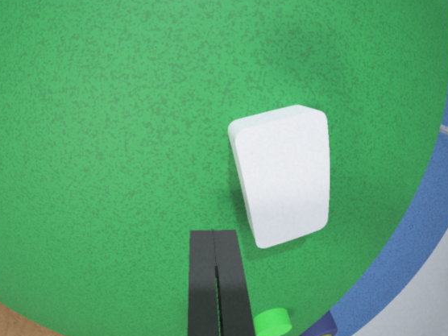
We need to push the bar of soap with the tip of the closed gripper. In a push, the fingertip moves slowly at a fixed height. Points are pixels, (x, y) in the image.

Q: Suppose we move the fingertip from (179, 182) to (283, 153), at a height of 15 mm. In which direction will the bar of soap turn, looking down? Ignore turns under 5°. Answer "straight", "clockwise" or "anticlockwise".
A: clockwise
